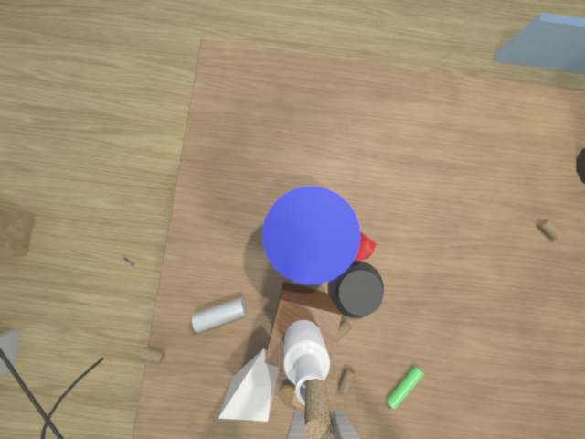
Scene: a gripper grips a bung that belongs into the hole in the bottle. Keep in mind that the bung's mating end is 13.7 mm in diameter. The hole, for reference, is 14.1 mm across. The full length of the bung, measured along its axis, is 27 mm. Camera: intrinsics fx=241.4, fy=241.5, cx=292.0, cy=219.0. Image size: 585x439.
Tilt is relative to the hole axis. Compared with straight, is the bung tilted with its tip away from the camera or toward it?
It's tilted with its tip toward the camera.
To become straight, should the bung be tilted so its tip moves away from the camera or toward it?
It should be tilted so its tip moves away from the camera.
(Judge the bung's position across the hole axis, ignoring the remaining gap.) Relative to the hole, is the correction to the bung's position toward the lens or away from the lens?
Away from the lens
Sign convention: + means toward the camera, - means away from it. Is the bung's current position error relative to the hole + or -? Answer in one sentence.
The error is +.
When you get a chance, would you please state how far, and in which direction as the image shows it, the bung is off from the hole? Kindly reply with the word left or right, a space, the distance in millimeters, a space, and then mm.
right 3 mm
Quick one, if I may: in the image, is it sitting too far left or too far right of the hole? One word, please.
right
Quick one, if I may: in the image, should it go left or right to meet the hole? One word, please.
left
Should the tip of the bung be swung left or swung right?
It should be swung left.
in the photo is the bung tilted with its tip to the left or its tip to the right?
right
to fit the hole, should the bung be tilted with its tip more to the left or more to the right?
left
